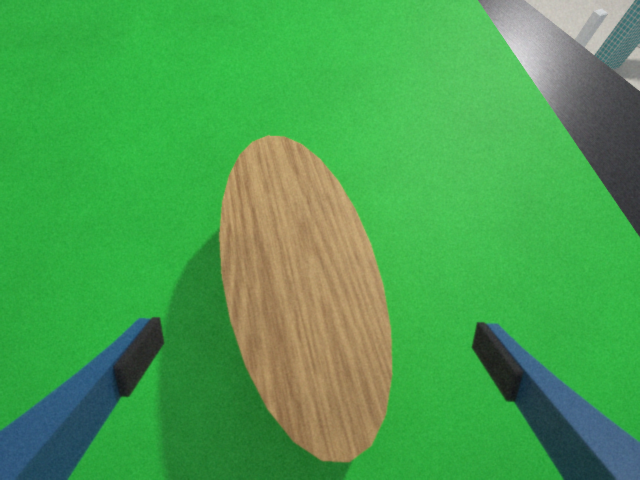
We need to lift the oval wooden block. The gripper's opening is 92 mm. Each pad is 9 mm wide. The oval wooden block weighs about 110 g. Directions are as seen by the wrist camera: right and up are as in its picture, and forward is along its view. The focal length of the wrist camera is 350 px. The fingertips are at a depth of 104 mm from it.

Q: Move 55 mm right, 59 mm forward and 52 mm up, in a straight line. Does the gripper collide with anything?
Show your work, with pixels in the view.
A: Path of the gripper's tip: (319, 332) to (439, 187)
Height above the table: 45 mm to 20 mm
After 43 mm, a finger hits the oval wooden block at (258, 258).
Answer: Yes

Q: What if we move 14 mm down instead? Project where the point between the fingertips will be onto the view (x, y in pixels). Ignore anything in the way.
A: (319, 377)

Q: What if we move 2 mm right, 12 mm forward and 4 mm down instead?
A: (324, 335)

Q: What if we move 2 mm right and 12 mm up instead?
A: (325, 291)

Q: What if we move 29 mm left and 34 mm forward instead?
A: (244, 309)
